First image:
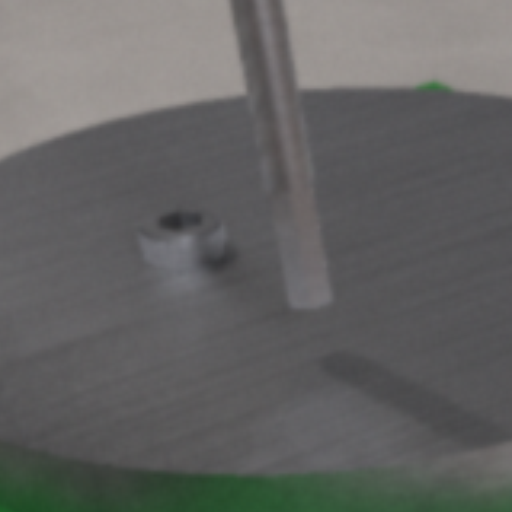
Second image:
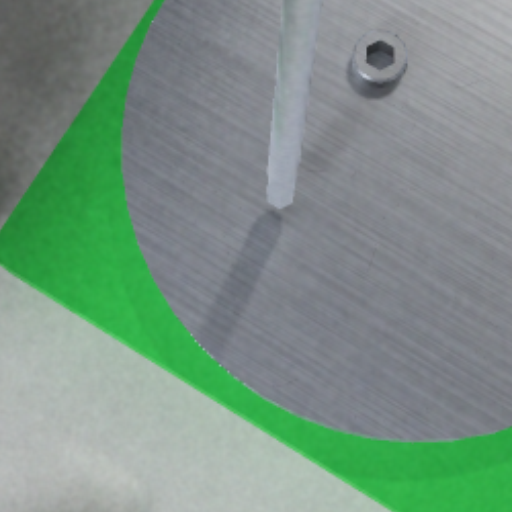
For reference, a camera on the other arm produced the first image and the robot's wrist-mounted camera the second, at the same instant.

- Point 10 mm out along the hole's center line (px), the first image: (163, 116)
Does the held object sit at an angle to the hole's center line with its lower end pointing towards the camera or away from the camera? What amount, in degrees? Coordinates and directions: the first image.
7° towards
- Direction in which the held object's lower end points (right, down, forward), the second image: [-0.05, 0.38, 0.93]
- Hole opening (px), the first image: (179, 220)
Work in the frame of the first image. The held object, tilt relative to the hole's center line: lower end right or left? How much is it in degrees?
4° right
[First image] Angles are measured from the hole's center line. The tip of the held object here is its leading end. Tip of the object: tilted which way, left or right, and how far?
4° to the right
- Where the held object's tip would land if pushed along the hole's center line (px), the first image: (312, 317)
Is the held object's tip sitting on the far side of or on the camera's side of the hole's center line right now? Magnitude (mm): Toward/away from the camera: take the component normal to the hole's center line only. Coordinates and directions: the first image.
23.2 mm to the camera's side
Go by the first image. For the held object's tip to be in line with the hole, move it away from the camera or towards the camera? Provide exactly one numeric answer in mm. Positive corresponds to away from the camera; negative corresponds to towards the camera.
+23.2
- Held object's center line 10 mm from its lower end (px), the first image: (289, 185)
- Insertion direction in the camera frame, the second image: [0.02, 0.26, 0.96]
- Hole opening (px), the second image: (380, 55)
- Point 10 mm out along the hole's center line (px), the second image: (382, 33)
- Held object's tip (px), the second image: (279, 195)
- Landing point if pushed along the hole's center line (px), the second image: (280, 197)
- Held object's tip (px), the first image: (310, 301)
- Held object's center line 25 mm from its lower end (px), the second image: (287, 131)
